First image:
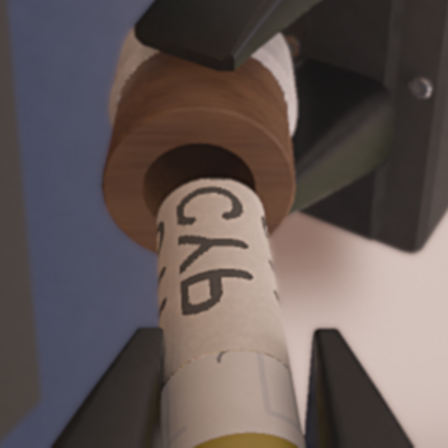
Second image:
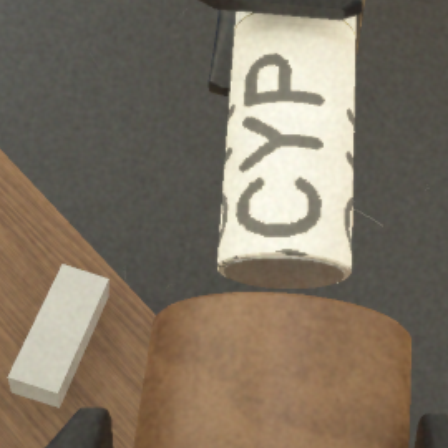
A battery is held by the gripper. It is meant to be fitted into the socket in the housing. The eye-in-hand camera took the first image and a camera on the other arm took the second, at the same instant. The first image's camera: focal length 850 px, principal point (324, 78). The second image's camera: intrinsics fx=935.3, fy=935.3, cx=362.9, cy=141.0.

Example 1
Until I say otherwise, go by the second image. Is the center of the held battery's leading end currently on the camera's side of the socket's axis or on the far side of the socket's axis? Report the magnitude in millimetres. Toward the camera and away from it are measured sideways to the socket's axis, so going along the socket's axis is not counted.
1.7 mm to the camera's side

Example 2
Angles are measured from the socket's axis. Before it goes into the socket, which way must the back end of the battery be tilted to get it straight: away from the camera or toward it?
The back end must be tilted 4.9° away from the camera.

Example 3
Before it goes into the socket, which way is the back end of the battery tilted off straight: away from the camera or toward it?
The back end is tilted 4.9° toward the camera.

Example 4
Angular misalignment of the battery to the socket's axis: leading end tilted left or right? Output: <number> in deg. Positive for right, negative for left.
+2.5

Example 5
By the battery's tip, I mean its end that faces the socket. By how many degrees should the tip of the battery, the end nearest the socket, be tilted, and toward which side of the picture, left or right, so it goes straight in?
2.5° to the left
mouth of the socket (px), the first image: (199, 190)
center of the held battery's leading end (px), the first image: (210, 218)
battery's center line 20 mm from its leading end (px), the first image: (221, 333)
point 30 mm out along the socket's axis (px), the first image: (190, 354)
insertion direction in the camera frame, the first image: [-0.09, -0.49, 0.87]
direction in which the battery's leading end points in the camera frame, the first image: [-0.18, -0.52, 0.83]
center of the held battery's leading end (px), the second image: (284, 274)
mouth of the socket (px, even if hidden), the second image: (283, 332)
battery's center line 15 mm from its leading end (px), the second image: (290, 144)
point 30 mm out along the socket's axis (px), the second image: (305, 88)
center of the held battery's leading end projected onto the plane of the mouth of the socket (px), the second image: (279, 328)
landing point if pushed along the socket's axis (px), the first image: (211, 192)
